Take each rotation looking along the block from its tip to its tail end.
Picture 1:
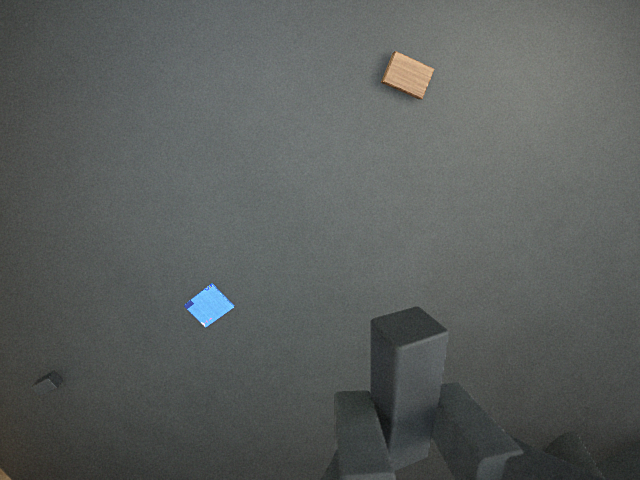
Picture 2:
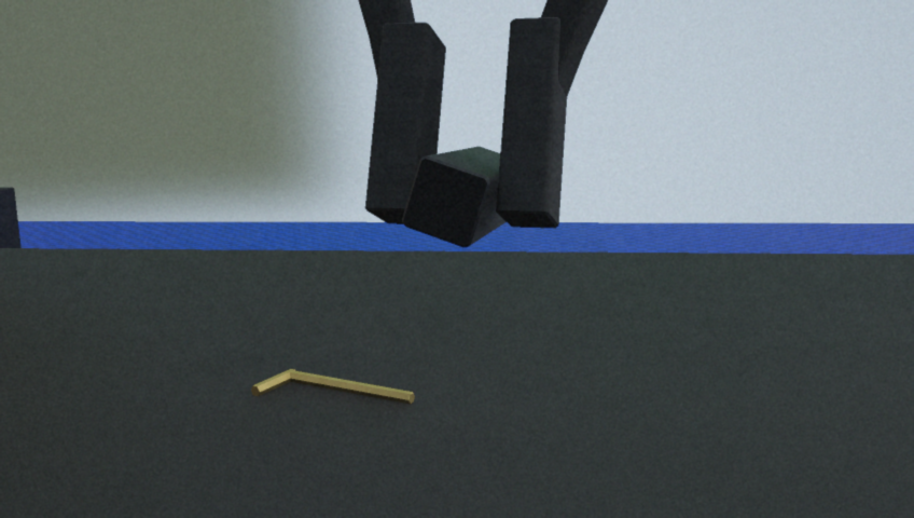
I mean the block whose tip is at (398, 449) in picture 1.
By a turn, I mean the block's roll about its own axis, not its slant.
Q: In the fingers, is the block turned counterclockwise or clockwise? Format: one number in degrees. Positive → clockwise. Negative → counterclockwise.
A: +18.3

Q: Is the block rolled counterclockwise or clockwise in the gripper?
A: Clockwise
